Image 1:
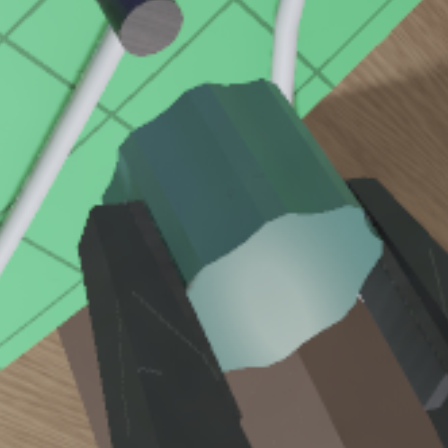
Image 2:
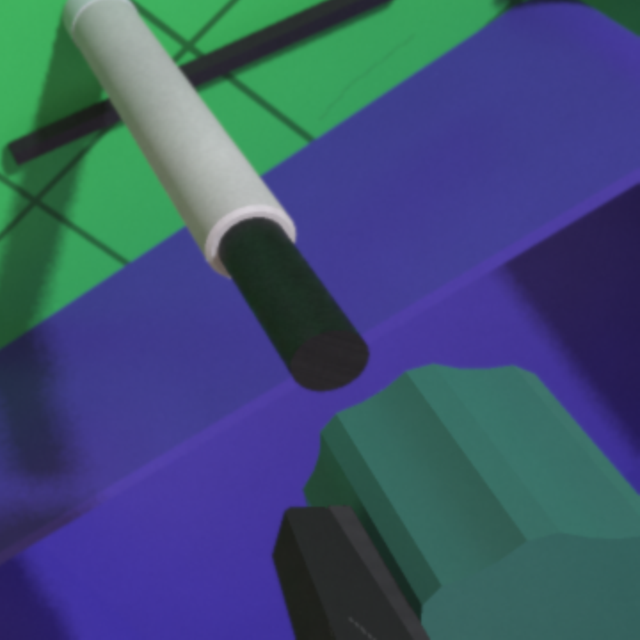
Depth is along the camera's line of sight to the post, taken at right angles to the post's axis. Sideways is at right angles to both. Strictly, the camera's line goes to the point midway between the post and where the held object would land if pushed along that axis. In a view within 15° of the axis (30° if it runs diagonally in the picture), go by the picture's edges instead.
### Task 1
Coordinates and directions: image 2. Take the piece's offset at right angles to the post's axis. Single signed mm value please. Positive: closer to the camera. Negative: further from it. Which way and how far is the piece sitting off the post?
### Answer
3
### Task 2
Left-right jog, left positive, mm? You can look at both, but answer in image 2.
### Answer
3 mm
